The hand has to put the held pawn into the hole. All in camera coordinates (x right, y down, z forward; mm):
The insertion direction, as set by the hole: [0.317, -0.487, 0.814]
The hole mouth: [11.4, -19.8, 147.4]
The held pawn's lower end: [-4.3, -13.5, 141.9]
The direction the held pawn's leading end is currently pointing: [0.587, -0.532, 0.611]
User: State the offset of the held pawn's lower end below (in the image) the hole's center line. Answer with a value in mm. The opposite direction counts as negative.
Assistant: 2.6

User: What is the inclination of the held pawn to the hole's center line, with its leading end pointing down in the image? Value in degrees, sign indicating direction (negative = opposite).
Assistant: -8

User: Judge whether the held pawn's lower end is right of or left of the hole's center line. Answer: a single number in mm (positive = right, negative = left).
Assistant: -12.4

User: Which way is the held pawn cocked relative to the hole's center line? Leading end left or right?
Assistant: Right
